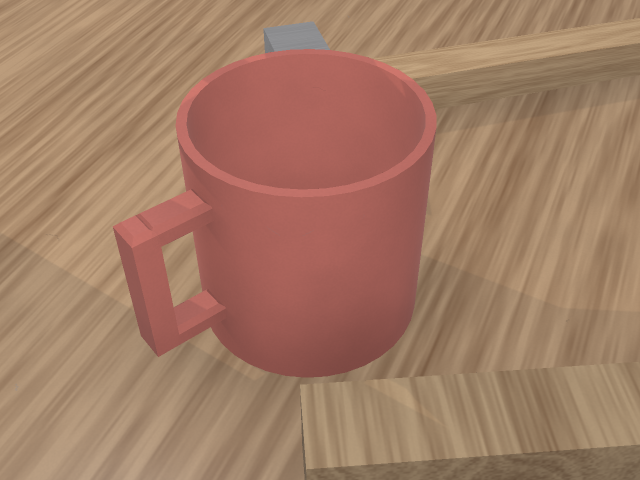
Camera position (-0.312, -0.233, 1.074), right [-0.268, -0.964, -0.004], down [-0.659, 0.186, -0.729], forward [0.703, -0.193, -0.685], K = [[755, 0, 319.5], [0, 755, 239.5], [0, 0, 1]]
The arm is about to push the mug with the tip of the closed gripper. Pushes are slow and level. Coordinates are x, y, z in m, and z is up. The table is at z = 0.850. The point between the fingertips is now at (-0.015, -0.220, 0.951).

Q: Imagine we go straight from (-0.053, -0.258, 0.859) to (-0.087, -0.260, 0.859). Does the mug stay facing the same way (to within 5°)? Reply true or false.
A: false
